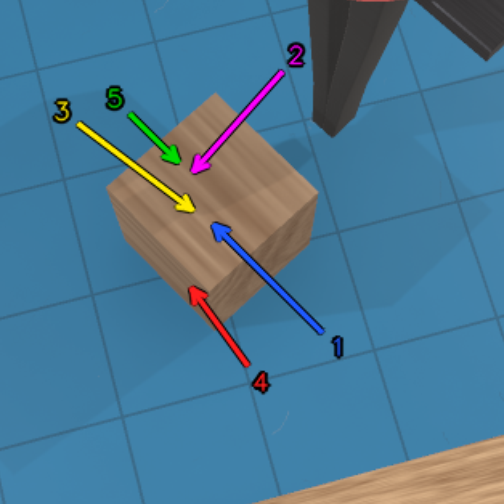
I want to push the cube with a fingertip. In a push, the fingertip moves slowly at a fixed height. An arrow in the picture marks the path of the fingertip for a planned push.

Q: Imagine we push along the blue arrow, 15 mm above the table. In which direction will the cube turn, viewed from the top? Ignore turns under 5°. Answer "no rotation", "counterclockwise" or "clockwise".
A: no rotation
